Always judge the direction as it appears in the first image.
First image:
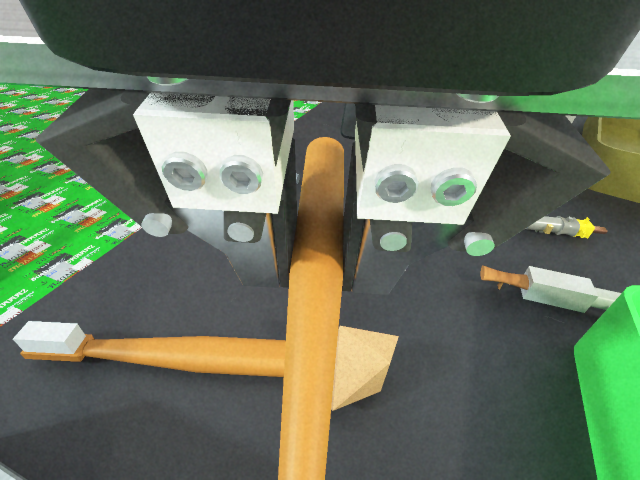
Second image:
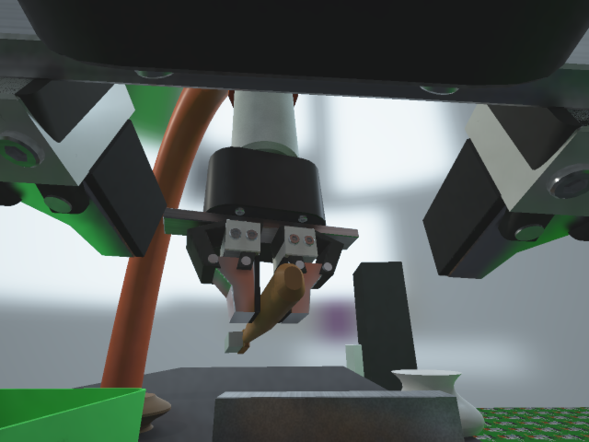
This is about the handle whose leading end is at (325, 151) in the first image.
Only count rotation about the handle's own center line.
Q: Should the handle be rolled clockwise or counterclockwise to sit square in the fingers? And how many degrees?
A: Counterclockwise, 2 degrees
